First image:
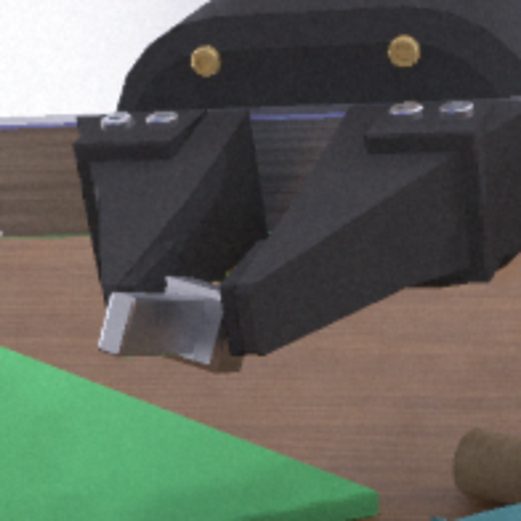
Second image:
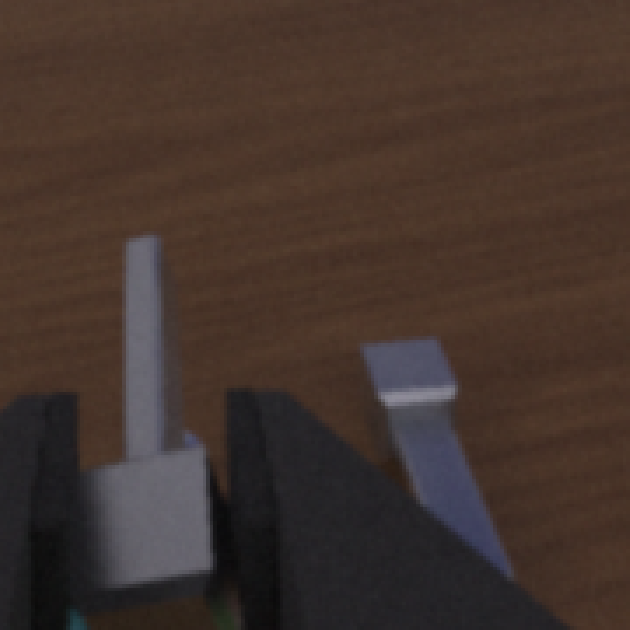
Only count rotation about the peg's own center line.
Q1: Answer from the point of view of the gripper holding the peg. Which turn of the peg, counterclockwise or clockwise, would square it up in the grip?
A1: clockwise
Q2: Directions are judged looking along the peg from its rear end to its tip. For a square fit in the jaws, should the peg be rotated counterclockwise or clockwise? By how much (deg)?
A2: clockwise, 16 degrees
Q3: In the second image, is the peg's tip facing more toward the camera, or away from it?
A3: away
